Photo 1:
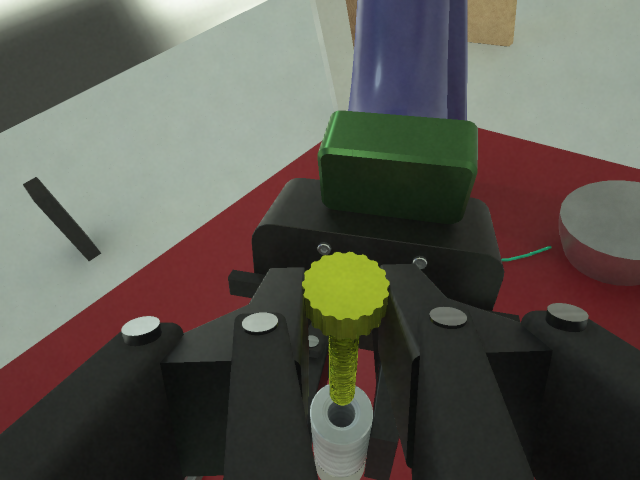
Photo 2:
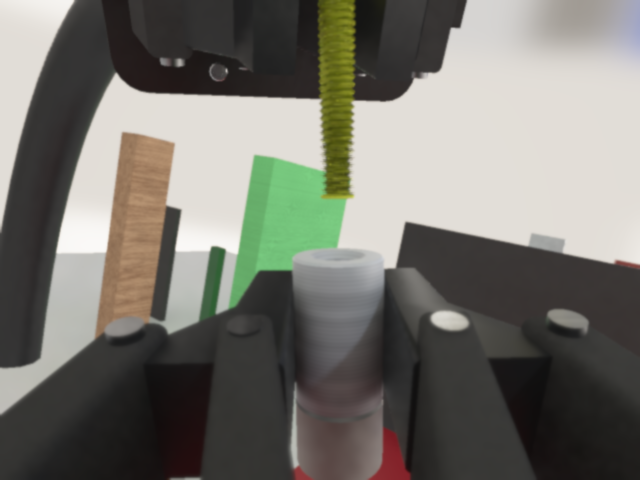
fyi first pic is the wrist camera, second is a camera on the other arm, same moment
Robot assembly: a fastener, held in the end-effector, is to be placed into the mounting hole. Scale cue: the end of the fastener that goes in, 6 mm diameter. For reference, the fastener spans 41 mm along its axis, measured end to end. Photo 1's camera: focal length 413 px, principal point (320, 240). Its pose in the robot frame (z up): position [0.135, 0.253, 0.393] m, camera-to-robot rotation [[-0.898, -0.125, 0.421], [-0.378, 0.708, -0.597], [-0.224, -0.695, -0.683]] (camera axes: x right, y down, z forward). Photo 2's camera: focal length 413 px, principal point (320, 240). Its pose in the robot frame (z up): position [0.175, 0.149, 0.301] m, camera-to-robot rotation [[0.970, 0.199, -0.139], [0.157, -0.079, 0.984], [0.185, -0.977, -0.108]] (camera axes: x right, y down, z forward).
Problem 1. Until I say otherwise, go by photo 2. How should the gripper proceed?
It's lined up and straight, so guide it straight in.
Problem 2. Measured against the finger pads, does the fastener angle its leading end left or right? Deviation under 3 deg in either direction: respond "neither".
neither
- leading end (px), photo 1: (342, 393)
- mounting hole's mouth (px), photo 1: (341, 411)
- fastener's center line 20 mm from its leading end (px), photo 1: (343, 349)
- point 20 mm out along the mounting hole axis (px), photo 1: (342, 372)
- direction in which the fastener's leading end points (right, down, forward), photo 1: [0.02, 0.71, 0.71]
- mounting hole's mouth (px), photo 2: (338, 255)
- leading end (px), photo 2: (337, 198)
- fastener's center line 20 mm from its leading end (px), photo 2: (336, 74)
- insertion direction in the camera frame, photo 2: [0.01, 0.99, 0.15]
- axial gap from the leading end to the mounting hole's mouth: 0.0098 m
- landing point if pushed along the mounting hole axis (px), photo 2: (338, 255)
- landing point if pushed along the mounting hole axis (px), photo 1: (341, 411)
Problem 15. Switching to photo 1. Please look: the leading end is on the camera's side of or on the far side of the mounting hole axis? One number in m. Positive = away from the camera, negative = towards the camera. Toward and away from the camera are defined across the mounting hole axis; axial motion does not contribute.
0.0000
